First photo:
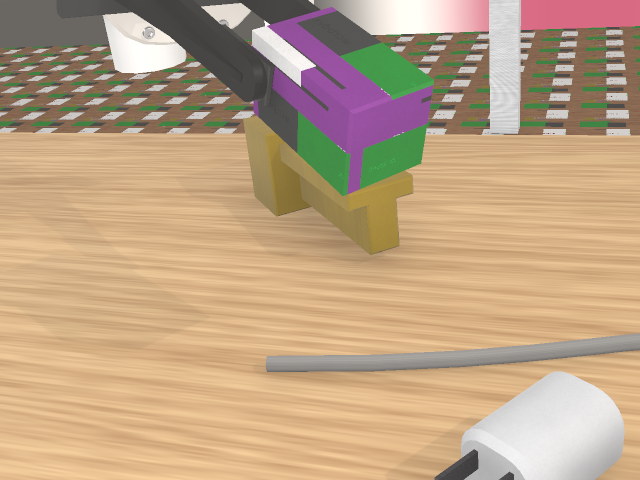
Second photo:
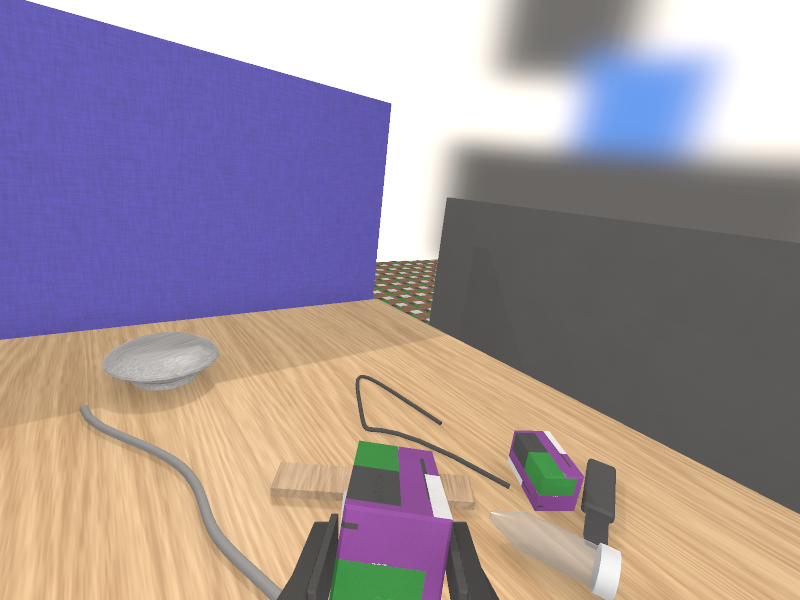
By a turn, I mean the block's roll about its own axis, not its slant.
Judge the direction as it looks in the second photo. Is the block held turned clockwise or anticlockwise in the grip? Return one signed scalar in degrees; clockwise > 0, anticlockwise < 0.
9
